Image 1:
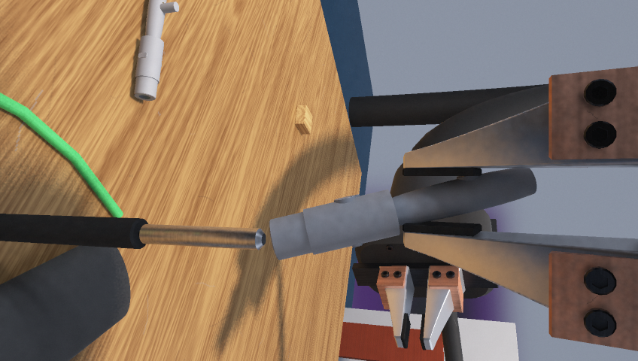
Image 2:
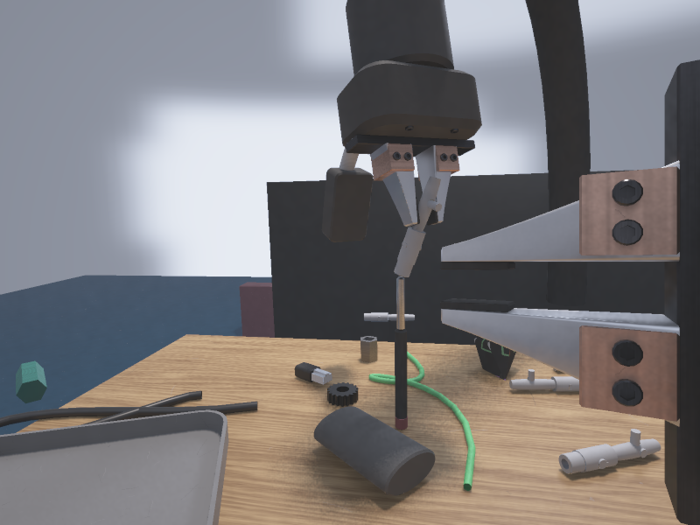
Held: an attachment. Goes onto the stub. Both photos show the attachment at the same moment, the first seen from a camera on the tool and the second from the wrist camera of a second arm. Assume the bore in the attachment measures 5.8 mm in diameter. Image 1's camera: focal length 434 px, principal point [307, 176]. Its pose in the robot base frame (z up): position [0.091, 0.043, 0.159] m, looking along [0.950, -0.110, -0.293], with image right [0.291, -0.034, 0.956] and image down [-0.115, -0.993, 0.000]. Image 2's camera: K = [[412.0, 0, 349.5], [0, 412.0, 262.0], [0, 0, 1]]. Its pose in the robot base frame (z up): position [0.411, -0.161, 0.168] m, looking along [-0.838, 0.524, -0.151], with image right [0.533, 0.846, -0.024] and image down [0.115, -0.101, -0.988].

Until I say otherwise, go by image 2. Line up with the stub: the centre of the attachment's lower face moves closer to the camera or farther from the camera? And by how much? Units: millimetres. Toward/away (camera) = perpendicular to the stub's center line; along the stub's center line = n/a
1.6 mm farther
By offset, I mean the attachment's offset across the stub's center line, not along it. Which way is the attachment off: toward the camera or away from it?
Toward the camera, 1.6 mm.
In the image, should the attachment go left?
Yes
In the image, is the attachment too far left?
No
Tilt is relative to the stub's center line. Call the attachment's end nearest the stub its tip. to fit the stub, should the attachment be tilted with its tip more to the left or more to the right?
right
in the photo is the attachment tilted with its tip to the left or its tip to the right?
left
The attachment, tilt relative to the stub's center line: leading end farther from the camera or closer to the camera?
farther
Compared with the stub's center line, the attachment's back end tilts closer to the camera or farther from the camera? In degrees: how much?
5° closer
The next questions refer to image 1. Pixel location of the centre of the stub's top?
[263, 239]
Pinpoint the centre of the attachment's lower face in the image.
[274, 239]
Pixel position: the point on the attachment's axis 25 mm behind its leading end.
[366, 218]
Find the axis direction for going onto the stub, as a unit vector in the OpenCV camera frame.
[-0.96, 0.00, 0.29]
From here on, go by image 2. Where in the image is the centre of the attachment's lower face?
[401, 274]
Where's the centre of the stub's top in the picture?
[400, 277]
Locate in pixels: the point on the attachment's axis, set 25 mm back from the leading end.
[413, 239]
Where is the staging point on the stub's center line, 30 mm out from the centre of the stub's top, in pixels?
[400, 233]
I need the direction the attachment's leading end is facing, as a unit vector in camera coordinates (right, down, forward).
[-0.29, 0.92, 0.26]
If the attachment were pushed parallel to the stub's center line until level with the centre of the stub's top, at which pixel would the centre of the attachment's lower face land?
[401, 277]
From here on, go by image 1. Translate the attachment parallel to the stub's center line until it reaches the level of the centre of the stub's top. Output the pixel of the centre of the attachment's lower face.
[266, 239]
